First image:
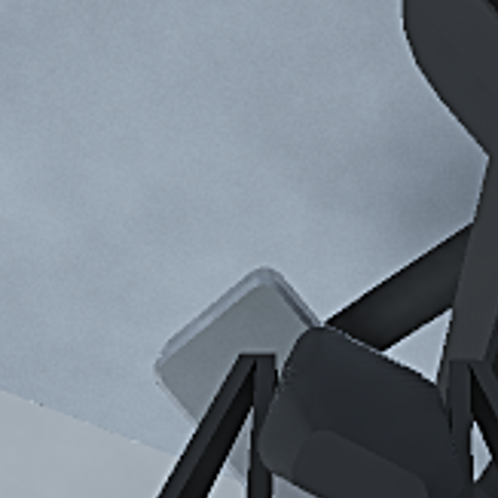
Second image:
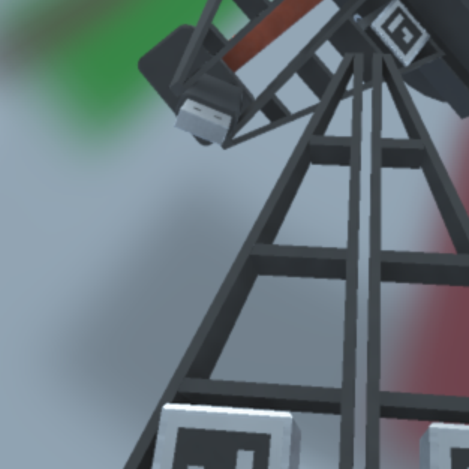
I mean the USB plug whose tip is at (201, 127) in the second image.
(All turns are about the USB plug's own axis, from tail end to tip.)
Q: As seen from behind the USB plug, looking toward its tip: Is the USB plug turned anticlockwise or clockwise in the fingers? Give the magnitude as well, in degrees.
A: 26.3° clockwise
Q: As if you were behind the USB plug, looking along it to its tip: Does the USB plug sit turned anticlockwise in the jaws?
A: no
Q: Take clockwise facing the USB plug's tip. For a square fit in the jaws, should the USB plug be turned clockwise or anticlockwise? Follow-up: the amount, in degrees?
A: 26.3° clockwise
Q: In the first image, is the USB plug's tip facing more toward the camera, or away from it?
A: away
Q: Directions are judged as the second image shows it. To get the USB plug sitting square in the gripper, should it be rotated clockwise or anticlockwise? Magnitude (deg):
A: 26.3° clockwise
